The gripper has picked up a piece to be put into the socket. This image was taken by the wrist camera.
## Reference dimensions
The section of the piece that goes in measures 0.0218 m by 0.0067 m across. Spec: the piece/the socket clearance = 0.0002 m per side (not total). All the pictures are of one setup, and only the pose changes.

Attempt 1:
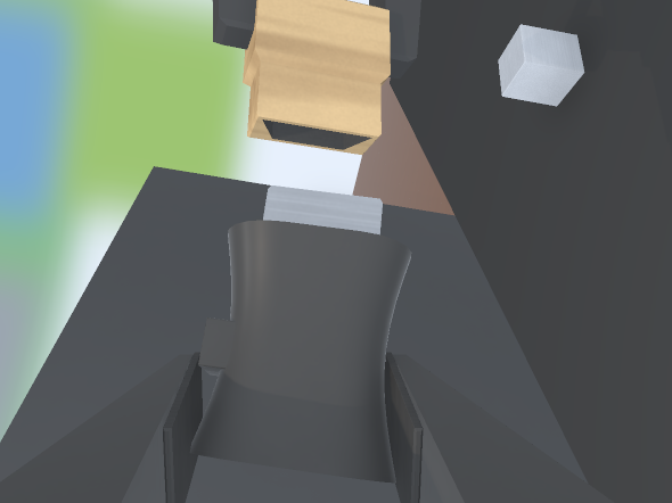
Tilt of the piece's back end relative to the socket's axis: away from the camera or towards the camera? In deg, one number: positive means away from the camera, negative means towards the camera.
-2
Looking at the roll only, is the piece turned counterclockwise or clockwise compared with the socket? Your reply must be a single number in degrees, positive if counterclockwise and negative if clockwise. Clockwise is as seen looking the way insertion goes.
15
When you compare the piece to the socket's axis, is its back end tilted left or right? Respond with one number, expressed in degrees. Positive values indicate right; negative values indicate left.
-5
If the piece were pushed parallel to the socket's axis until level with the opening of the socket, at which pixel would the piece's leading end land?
[326, 140]

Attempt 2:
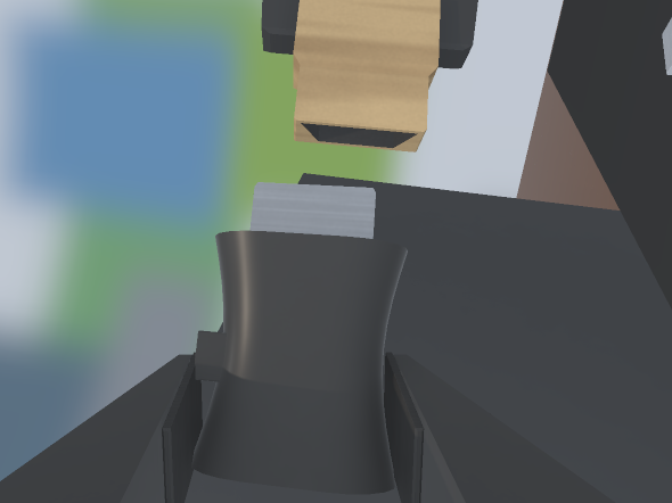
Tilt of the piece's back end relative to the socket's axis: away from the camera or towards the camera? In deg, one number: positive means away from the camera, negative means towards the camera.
7
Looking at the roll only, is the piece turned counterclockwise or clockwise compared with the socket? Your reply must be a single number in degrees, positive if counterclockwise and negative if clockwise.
7
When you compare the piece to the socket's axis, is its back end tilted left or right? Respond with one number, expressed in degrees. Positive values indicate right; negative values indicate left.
1
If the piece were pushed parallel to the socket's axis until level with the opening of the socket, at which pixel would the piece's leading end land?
[322, 125]

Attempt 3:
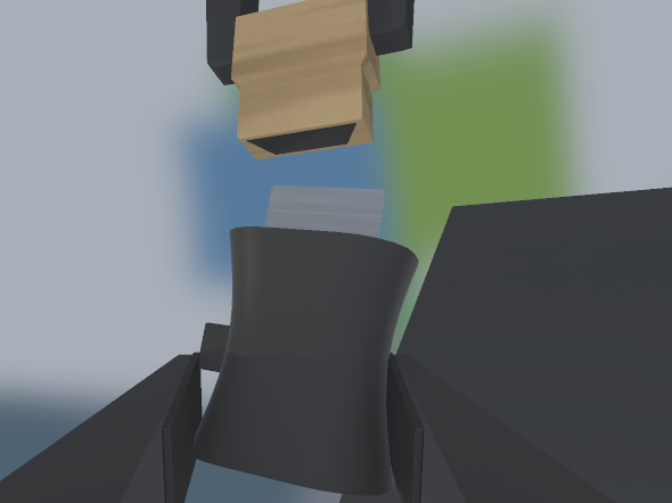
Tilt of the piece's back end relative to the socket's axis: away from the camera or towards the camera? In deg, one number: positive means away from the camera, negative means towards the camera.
8
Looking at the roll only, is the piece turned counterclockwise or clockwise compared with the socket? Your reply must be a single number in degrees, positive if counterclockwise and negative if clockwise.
0
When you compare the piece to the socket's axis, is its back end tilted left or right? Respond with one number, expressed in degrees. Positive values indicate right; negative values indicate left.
-8
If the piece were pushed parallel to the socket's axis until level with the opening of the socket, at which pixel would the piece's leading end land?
[331, 139]

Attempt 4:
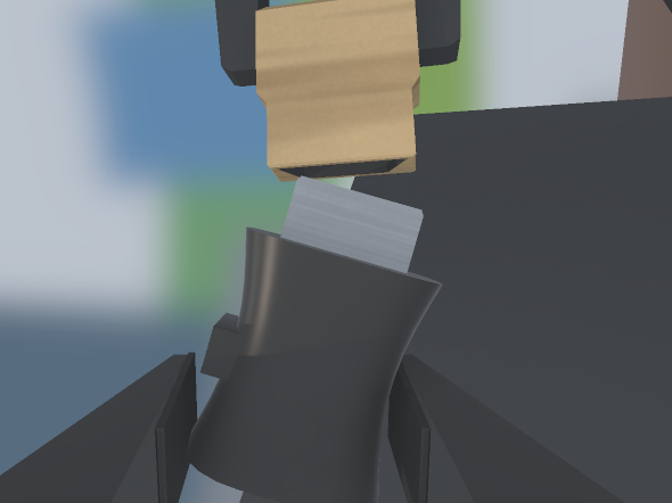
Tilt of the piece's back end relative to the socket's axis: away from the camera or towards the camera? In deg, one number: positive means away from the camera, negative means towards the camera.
11
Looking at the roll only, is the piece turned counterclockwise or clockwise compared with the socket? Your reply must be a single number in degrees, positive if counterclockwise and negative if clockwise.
-11
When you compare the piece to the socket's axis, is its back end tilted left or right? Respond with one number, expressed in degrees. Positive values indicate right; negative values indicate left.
-18
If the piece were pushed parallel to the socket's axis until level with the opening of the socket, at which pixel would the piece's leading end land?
[358, 167]

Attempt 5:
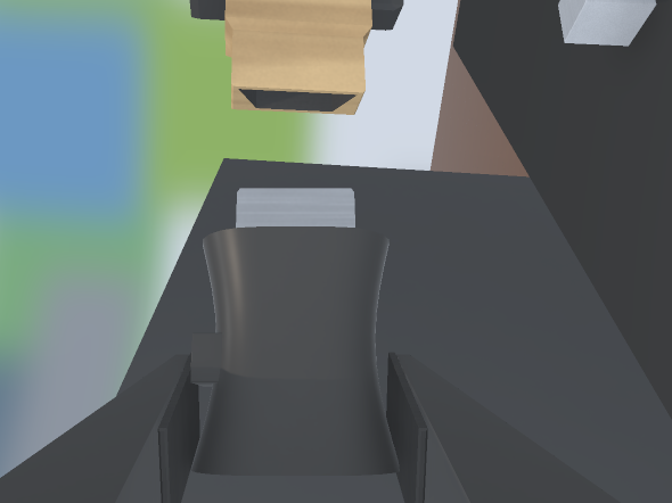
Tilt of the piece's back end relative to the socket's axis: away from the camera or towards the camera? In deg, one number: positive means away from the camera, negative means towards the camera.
-1
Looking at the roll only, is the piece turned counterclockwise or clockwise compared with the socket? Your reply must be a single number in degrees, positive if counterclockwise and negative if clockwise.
6
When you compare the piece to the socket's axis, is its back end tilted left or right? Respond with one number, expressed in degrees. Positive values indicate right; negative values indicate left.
0
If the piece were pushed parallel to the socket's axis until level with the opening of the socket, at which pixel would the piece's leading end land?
[295, 112]

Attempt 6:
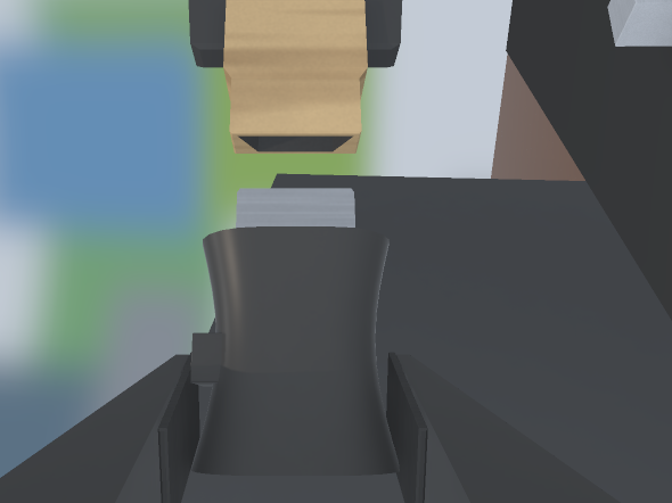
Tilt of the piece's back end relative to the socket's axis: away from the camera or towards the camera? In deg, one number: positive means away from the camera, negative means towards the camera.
0
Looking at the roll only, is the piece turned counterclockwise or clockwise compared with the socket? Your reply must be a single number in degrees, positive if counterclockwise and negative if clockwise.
0
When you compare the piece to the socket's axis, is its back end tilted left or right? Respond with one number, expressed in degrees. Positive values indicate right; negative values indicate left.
0
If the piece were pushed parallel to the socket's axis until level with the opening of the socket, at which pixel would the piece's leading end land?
[295, 144]
